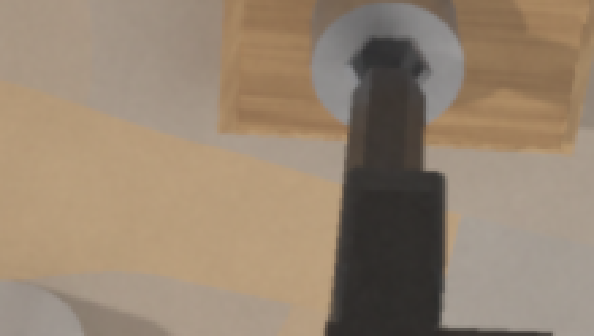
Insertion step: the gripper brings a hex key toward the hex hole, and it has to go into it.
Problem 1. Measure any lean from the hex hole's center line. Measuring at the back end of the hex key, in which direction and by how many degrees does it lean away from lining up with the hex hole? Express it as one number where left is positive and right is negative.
+4.7°
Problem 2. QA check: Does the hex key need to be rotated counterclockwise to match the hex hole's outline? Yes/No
No
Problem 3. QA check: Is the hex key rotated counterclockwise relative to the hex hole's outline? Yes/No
Yes
